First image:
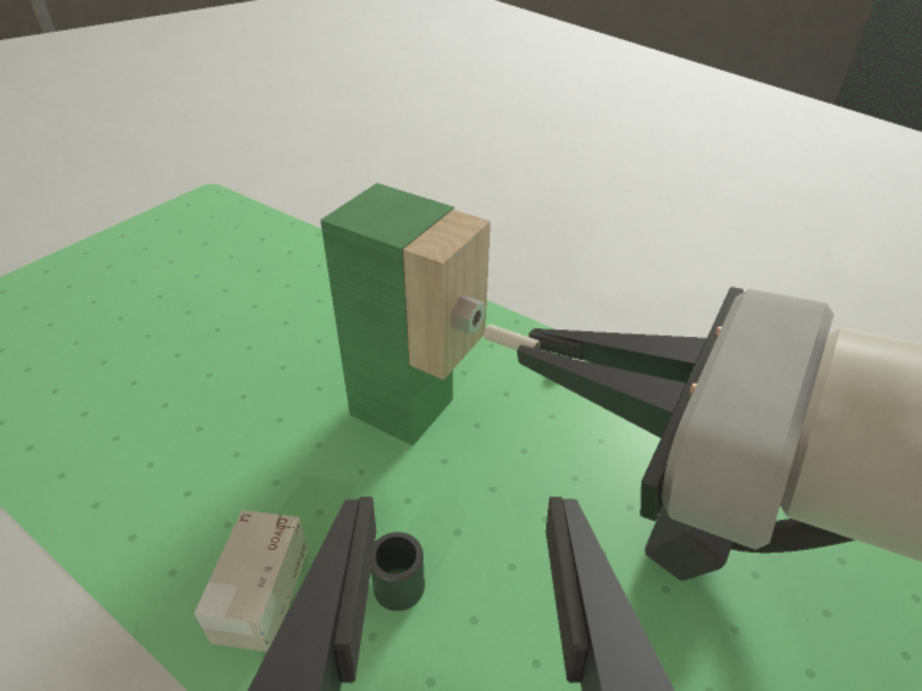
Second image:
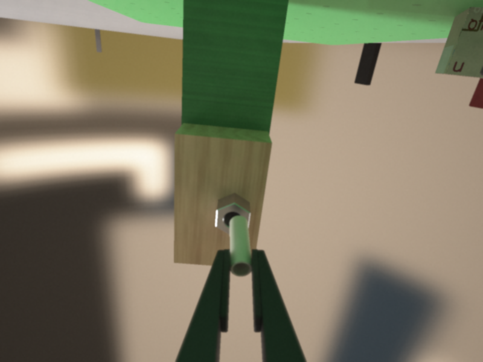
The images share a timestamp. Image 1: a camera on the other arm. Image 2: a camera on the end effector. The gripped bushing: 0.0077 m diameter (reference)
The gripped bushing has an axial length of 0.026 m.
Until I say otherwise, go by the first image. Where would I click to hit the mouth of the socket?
[477, 318]
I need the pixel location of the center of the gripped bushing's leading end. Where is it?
[487, 331]
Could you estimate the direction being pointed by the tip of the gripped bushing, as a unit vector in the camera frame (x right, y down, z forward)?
[-0.83, -0.31, 0.46]
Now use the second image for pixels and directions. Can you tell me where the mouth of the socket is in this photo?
[232, 220]
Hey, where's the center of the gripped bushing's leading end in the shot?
[238, 222]
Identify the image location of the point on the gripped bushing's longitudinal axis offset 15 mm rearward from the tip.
[240, 247]
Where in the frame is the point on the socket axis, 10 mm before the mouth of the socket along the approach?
[232, 232]
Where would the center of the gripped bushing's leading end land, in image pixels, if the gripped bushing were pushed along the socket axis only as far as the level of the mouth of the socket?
[238, 214]
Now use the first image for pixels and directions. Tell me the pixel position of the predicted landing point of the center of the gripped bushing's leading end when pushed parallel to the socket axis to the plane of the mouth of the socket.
[474, 326]
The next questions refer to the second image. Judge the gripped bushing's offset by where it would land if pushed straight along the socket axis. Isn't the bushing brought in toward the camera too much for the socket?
Yes
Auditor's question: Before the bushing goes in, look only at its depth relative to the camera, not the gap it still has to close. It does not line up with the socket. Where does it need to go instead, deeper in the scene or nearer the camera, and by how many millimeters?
Deeper in the scene, 3 mm
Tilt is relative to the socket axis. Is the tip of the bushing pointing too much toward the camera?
Yes
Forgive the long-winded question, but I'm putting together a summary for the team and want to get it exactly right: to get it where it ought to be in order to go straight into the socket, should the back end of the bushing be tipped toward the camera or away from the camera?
Toward
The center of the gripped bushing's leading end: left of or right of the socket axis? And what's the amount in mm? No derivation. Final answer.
3 mm right
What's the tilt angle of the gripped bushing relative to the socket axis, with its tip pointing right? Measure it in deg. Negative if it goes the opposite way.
-2
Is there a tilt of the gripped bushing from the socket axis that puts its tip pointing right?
No
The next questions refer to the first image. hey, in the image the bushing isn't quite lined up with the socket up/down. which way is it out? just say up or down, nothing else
down
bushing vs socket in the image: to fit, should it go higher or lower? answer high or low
high
